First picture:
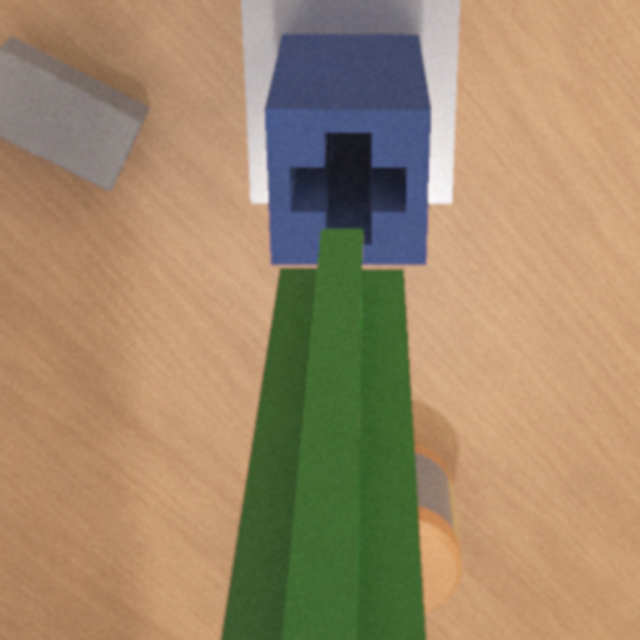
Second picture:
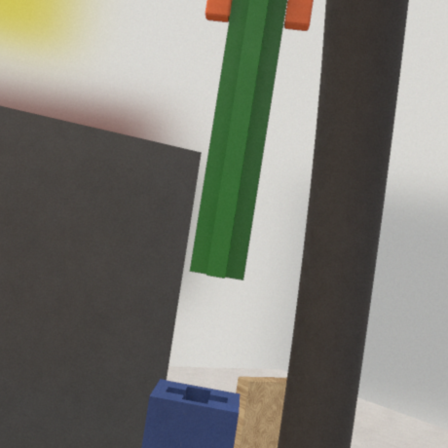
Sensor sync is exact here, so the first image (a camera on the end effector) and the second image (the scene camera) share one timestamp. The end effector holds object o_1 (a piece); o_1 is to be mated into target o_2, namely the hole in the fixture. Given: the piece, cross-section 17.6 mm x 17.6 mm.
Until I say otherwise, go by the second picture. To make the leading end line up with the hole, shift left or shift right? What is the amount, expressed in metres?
left, 0.001 m
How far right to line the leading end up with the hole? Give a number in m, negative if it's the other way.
-0.001
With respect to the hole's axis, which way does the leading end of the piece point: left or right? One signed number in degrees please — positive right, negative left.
0
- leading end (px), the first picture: [342, 287]
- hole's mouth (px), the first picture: [348, 190]
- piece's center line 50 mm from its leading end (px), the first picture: [332, 479]
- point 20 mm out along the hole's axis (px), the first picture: [347, 235]
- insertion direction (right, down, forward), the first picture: [0.00, -0.53, 0.85]
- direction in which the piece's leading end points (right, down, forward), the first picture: [0.01, -0.52, 0.85]
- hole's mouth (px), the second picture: [197, 394]
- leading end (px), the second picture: [216, 275]
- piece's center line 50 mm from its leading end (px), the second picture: [240, 124]
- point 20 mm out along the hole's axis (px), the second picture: [206, 333]
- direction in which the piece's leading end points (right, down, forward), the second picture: [-0.16, 0.99, -0.02]
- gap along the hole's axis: 0.039 m
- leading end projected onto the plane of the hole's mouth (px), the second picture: [198, 395]
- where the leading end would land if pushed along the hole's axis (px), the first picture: [345, 191]
